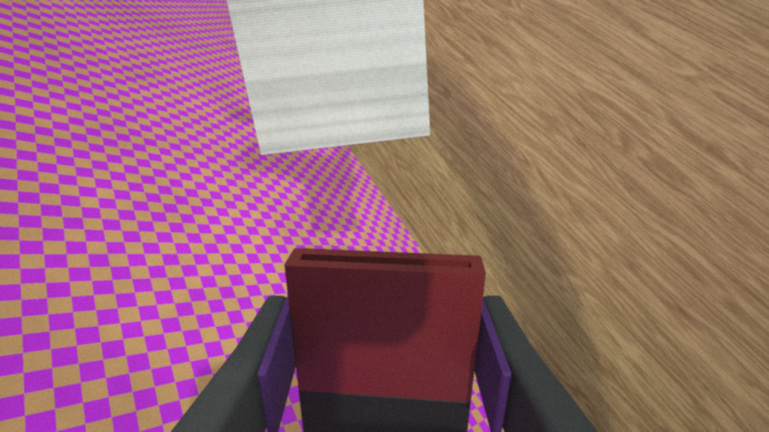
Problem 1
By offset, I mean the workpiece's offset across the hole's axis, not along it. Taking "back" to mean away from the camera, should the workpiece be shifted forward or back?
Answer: forward
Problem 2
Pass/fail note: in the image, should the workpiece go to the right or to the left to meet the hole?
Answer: To the right
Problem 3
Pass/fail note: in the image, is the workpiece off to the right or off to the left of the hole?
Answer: Off to the left
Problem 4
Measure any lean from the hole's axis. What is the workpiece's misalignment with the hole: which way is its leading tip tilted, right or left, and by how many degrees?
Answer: Right, 5 degrees
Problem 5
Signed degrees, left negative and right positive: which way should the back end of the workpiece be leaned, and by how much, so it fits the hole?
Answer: +5°
